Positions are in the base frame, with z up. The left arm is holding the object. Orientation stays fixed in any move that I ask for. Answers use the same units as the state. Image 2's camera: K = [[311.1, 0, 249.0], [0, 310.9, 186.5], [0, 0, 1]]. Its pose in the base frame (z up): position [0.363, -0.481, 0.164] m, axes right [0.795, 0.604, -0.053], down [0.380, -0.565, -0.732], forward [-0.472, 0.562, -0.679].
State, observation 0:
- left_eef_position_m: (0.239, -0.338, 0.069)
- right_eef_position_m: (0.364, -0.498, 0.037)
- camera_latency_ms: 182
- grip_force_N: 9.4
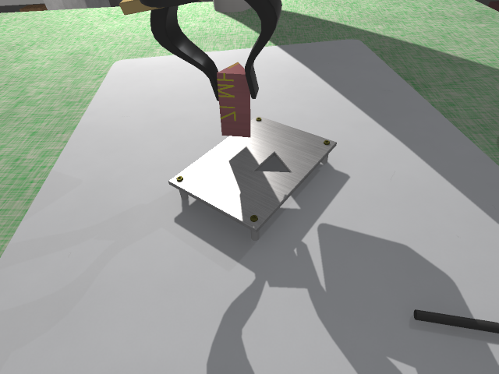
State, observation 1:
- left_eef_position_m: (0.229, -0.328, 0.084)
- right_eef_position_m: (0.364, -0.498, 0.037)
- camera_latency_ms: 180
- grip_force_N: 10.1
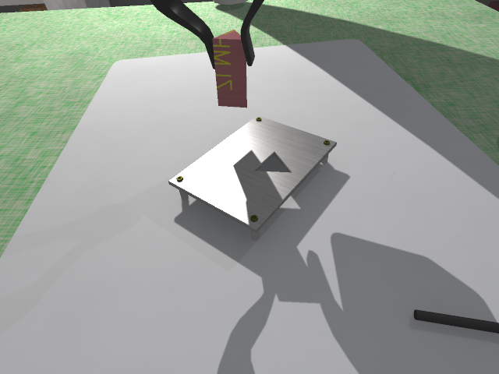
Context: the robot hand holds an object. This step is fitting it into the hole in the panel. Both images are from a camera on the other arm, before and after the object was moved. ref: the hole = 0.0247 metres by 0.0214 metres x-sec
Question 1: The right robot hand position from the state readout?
(0.364, -0.498, 0.037)
